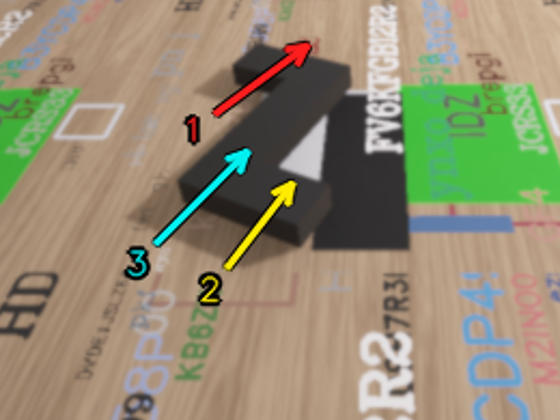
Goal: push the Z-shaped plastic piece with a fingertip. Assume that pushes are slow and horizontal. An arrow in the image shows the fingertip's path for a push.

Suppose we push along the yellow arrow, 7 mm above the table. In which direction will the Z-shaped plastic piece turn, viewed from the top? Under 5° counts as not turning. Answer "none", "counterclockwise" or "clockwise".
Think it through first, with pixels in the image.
The push goes from (227, 266) to (291, 184).
In the image, it goes mostly up.
The center of mass is at (275, 127).
The push's line passes right of the center of mass.
Pushing up, right of the center of mass, turns it counterclockwise.
Answer: counterclockwise
